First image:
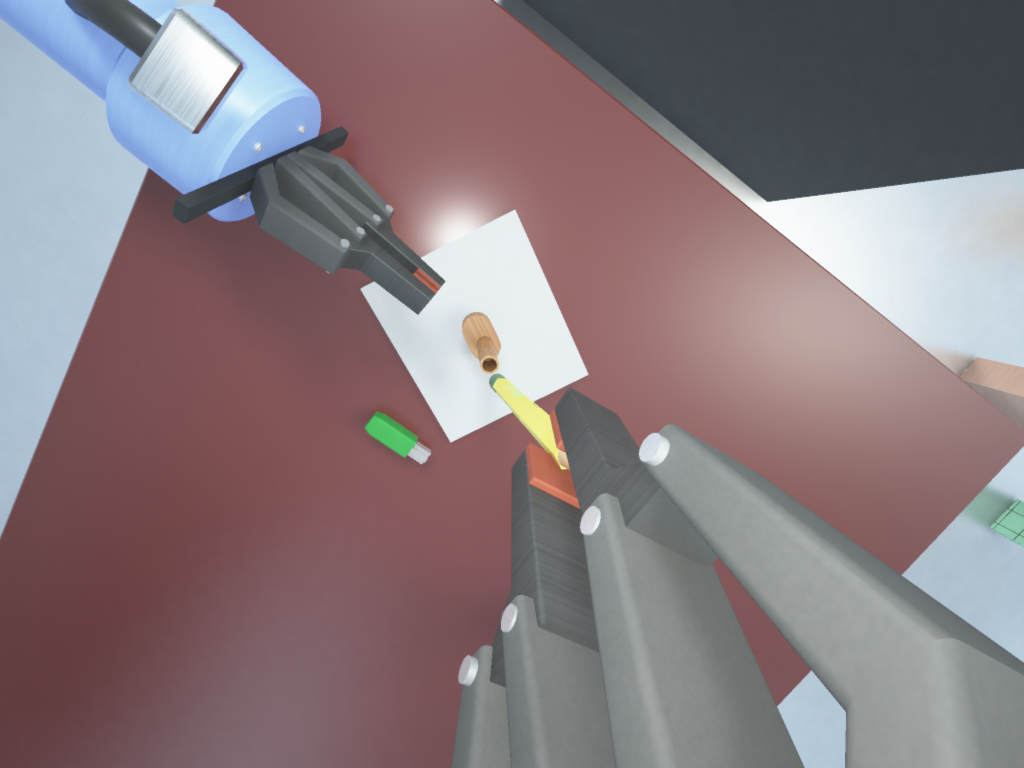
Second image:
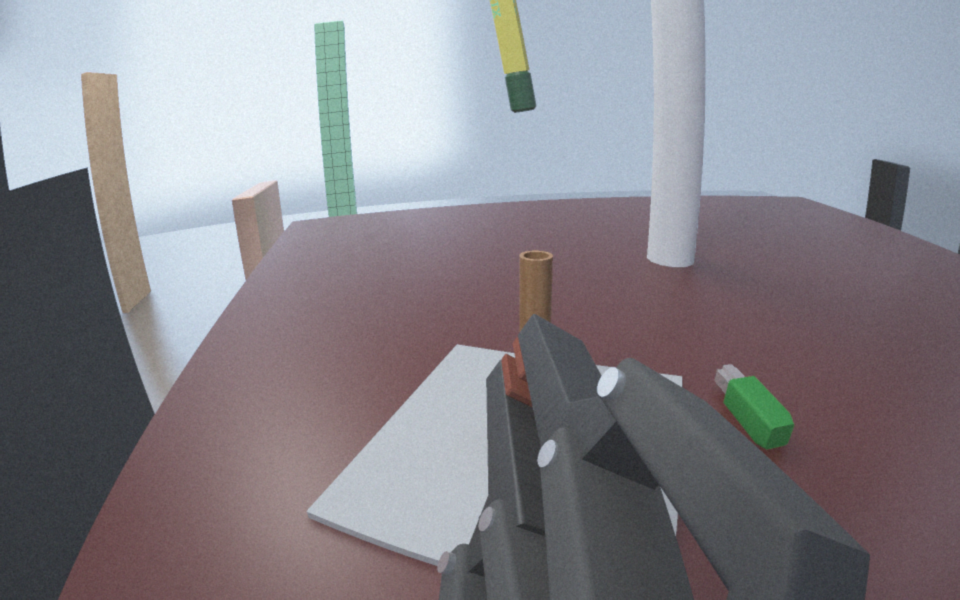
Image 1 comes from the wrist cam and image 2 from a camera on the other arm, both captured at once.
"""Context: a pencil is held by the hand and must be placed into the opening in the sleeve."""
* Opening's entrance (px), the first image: [489, 364]
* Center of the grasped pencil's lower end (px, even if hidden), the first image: [497, 381]
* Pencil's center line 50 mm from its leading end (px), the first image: [519, 403]
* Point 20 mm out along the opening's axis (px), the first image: [491, 374]
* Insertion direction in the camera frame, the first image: [-0.11, -0.30, 0.95]
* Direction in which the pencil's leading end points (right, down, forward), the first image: [-0.20, -0.18, 0.96]
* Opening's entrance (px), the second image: [536, 255]
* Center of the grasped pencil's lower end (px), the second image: [524, 111]
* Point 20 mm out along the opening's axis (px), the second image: [536, 198]
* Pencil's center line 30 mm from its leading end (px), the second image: [507, 20]
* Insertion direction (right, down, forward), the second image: [0.03, 0.92, 0.38]
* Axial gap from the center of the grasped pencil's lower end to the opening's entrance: 48.8 mm
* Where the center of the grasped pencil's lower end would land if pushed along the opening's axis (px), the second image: [525, 257]
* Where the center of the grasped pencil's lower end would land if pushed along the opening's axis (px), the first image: [490, 357]
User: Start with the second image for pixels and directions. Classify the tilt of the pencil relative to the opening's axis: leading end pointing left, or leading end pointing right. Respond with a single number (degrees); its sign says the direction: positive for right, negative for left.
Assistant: 9
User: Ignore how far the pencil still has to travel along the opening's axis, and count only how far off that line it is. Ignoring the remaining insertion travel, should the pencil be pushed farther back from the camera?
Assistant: Yes.
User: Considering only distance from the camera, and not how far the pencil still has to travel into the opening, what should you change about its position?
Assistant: Move it farther from the camera
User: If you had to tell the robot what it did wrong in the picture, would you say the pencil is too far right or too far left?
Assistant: I'd say it's too far left.
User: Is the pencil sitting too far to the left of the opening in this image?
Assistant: Yes
